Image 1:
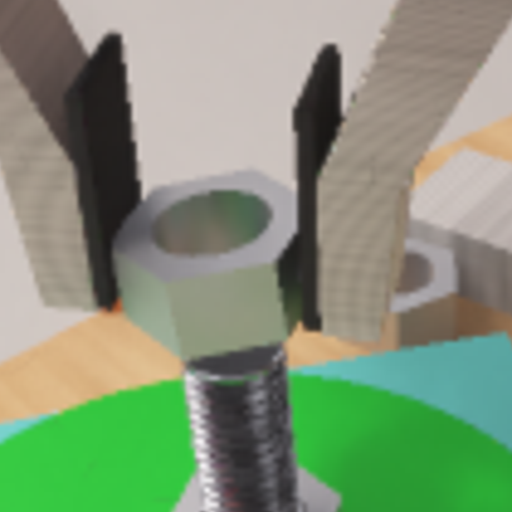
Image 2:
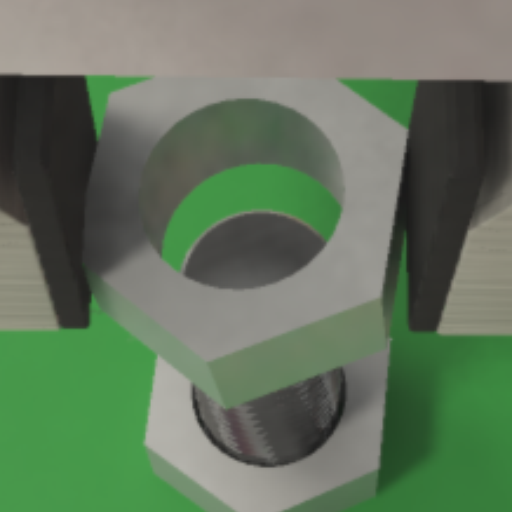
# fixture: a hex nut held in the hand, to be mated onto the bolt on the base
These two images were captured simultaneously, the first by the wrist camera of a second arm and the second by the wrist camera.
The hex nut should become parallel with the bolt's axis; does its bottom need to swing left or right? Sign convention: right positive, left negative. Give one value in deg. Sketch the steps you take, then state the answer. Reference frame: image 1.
Bottom at [226, 301]
10 mm back along its center line: [211, 224]
If it were straight, that would be at [217, 225]
The difference has a component of 5.9 px left
At about 9.66 px/mm, that's 5.9 / 9.66 = 0.6 mm
Its back end leans asin(0.6 / 10) = 3° that way, so its bottom points right
So: -3
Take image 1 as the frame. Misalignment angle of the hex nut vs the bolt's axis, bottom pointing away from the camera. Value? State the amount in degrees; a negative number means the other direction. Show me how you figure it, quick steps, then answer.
Bottom at [226, 301]
10 mm back along its center line: [211, 224]
If it were straight, that would be at [217, 225]
The difference has a component of 2.0 px away from the camera
At about 5.3 px/mm, that's 2.0 / 5.3 = 0.4 mm
Its back end leans asin(0.4 / 10) = 2° that way, so its bottom points toward the camera
So: -2
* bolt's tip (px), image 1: [231, 345]
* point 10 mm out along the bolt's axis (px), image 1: [222, 272]
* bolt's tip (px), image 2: [260, 285]
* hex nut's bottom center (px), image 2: [257, 251]
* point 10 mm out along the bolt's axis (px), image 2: [255, 233]
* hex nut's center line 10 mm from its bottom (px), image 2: [241, 193]
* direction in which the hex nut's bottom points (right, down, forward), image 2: [0.08, 0.42, 0.90]
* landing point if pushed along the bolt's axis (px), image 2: [259, 281]
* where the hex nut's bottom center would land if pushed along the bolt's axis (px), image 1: [232, 343]
